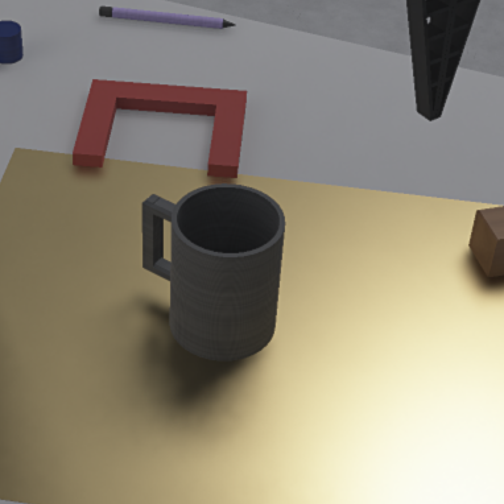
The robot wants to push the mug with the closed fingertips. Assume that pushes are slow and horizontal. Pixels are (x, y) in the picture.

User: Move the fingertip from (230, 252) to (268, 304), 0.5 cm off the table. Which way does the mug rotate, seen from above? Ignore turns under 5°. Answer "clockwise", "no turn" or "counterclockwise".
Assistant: clockwise
